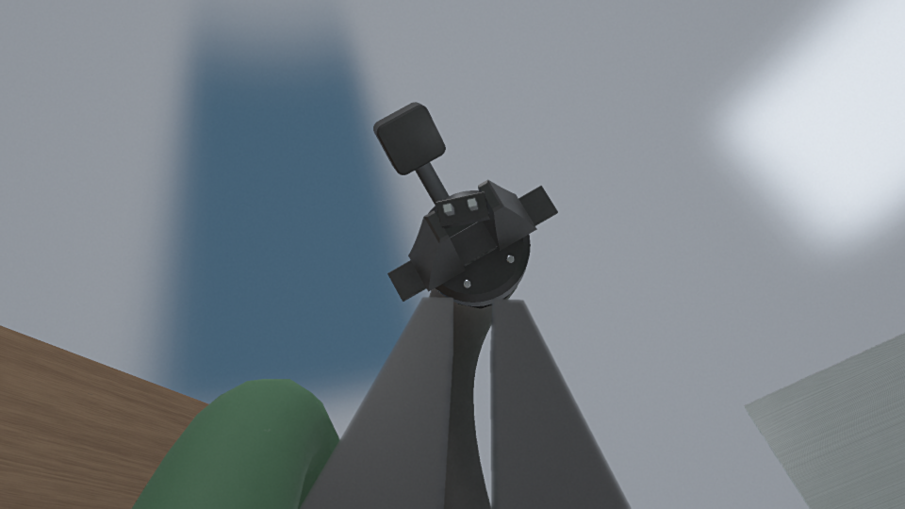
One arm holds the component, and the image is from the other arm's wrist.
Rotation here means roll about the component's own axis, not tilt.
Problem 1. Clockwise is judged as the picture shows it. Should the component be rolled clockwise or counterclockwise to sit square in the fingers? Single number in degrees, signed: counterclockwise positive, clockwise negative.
+18.6

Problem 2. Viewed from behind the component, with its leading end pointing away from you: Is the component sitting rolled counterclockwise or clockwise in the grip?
counterclockwise
